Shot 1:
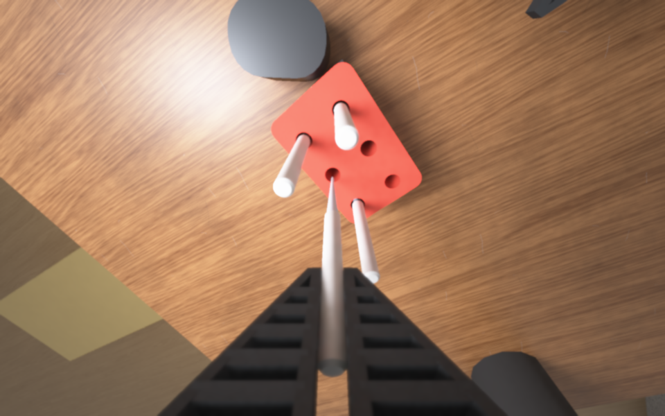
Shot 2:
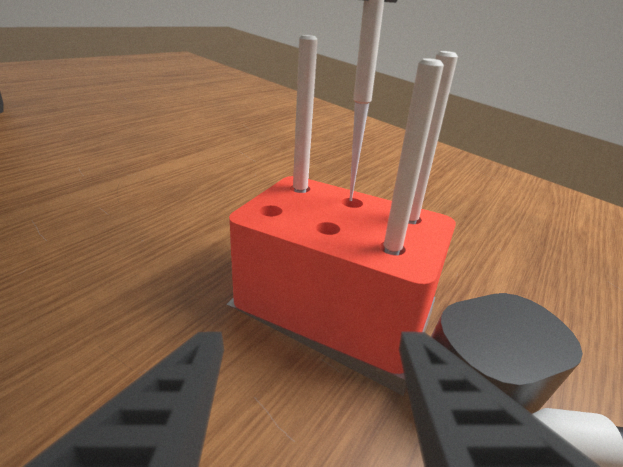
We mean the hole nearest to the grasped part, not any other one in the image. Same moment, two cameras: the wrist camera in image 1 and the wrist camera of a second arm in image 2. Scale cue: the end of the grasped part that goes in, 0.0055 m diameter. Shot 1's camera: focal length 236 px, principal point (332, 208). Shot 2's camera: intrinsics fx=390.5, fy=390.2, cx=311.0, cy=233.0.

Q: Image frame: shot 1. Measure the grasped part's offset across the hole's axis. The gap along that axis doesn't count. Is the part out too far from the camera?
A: Yes
